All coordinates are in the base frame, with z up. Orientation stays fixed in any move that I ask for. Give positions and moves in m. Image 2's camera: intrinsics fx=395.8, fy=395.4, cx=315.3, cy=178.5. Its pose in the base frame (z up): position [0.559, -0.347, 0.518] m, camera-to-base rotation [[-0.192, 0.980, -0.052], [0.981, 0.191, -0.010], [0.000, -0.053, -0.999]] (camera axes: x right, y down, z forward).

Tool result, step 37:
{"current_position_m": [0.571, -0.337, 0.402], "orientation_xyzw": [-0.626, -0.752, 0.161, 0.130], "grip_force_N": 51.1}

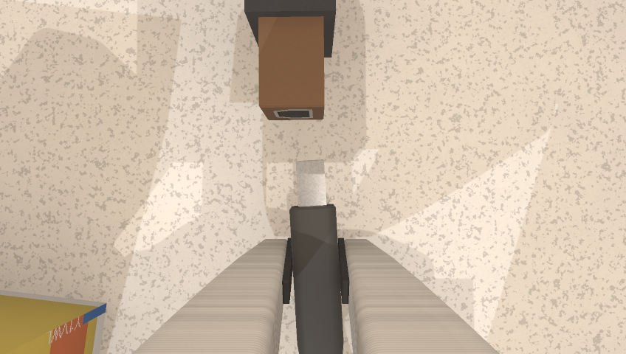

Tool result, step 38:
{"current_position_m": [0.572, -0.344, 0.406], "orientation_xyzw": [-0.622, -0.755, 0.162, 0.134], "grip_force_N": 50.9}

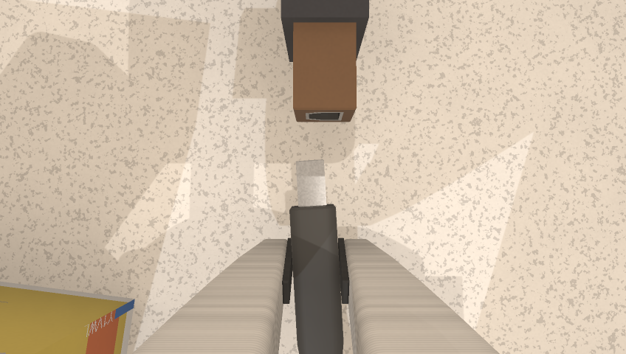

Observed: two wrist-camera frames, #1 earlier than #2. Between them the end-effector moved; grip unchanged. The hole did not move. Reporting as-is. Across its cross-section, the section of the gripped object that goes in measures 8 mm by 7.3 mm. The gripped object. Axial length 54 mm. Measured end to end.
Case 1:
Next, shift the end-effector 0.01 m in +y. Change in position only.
[0.000, 0.010, 0.000]

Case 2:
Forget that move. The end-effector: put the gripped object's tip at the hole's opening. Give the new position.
[0.560, -0.343, 0.408]
